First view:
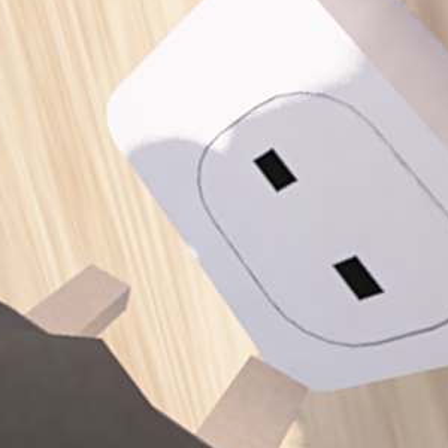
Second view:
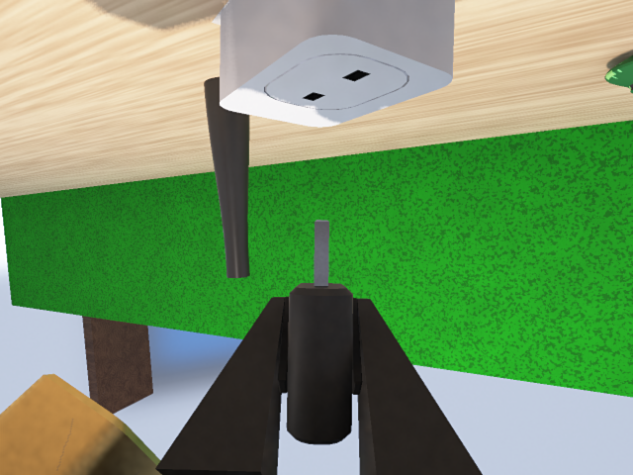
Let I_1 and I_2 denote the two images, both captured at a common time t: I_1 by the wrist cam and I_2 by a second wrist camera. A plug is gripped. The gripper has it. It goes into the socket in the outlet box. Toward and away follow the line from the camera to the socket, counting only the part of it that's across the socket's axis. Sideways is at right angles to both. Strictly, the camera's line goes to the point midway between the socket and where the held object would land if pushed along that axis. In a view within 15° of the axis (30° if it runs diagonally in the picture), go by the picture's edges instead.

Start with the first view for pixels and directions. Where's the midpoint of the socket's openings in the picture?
x=314, y=222
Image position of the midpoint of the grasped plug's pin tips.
x=185, y=327
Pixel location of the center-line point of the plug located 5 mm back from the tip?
x=165, y=350
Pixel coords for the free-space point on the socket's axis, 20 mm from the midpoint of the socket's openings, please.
x=260, y=268
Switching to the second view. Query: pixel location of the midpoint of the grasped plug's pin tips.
x=321, y=225
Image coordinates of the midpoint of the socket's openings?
x=333, y=87
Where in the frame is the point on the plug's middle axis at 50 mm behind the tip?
x=319, y=389
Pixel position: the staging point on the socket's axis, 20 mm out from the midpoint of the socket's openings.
x=331, y=152
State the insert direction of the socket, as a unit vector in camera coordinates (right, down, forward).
[0.02, -1.00, -0.03]
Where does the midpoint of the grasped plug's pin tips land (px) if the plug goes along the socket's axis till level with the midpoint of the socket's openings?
x=324, y=86
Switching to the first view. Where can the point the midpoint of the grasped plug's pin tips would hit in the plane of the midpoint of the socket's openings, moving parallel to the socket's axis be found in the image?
x=324, y=212
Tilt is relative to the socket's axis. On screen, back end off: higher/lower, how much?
Lower, 5°
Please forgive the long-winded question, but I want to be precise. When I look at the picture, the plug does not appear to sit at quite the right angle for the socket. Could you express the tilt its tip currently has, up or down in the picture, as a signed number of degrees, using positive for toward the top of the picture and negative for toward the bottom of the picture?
+5°
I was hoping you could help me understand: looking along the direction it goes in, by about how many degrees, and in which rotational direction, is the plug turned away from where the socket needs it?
35° counterclockwise
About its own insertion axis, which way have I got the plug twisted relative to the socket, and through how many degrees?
Counterclockwise, through 35 degrees.
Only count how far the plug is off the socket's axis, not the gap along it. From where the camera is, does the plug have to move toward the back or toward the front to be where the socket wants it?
back
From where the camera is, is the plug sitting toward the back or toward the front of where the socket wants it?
front
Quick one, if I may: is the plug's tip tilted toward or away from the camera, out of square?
Away
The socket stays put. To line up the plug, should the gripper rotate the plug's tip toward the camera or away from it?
Rotate the tip 2° toward the camera.
